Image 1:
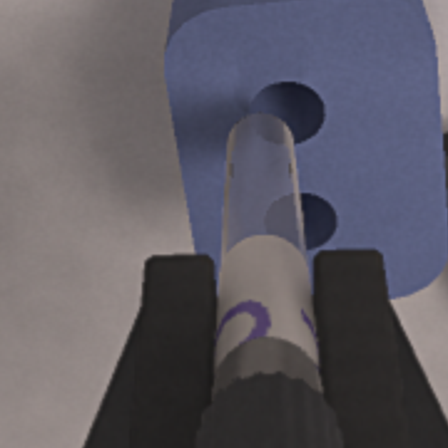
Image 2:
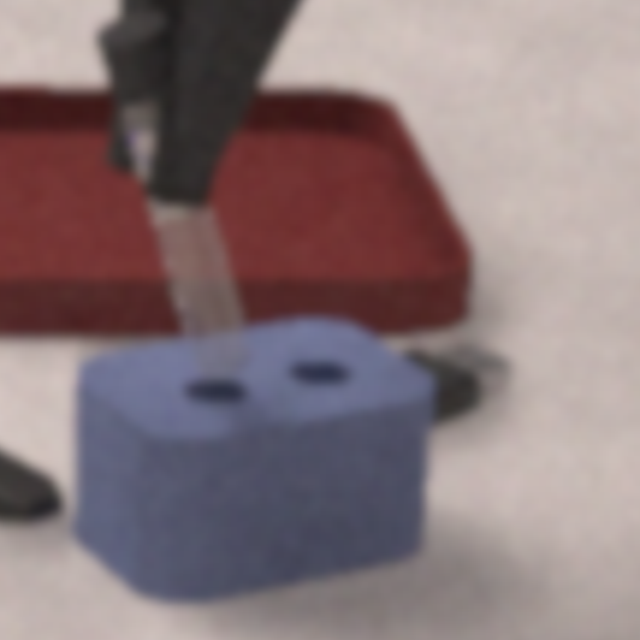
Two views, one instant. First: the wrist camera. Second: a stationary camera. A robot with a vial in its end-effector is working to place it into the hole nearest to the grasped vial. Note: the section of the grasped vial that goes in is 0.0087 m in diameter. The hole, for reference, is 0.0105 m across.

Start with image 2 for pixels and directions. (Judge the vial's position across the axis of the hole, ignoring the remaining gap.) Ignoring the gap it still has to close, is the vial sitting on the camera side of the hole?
Yes

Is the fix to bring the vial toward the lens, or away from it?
Away from the lens, 3.5 mm.

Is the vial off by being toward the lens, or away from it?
Toward the lens, 3.5 mm.

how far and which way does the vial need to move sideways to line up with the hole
1.2 mm left

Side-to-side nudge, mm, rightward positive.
-1.2 mm

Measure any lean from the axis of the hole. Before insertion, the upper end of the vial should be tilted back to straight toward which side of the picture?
Right

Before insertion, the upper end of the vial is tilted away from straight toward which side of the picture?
Left

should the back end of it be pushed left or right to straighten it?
right

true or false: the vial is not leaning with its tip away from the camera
false

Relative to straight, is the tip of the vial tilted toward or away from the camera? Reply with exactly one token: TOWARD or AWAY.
AWAY

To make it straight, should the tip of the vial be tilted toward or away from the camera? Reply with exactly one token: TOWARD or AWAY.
TOWARD
